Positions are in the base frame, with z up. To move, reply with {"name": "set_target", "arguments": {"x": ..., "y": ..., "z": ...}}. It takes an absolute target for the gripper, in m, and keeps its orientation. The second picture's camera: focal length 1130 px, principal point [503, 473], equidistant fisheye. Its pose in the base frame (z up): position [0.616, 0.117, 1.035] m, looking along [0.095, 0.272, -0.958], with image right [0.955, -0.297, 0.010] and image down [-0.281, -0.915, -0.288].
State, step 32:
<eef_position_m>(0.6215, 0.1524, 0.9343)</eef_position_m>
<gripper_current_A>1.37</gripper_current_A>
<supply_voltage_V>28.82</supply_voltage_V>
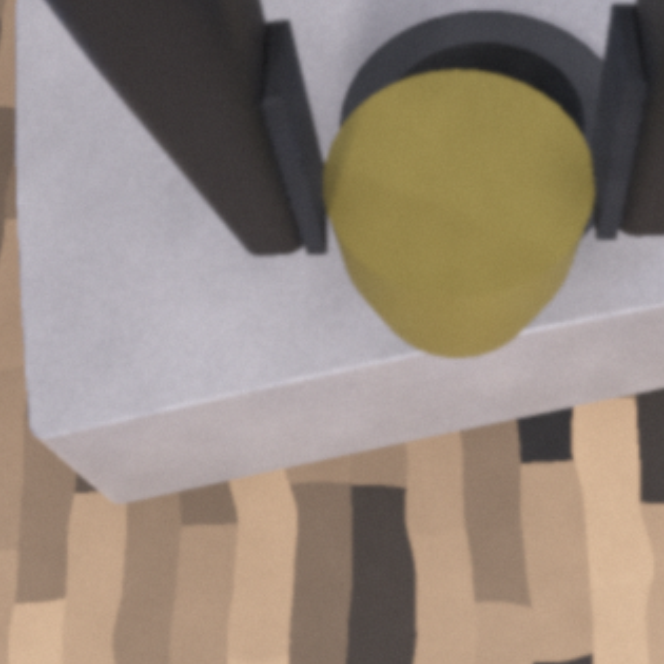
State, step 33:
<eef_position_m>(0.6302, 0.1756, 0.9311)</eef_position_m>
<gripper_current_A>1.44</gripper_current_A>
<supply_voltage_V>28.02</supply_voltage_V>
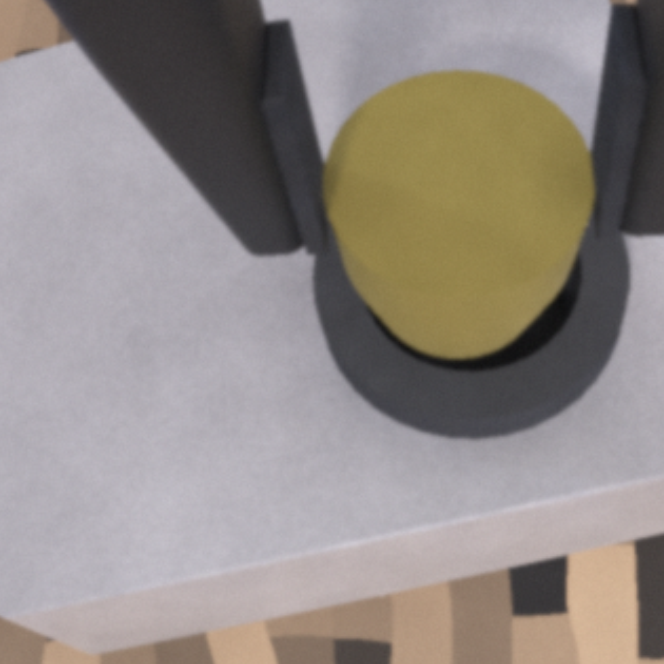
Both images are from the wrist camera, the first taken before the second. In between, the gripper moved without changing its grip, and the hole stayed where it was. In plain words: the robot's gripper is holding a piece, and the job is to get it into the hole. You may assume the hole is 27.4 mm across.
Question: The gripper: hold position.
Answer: {"name": "set_target", "arguments": {"x": 0.6302, "y": 0.1756, "z": 0.9311}}

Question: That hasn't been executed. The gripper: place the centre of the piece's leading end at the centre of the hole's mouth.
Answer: {"name": "set_target", "arguments": {"x": 0.6324, "y": 0.1770, "z": 0.9305}}
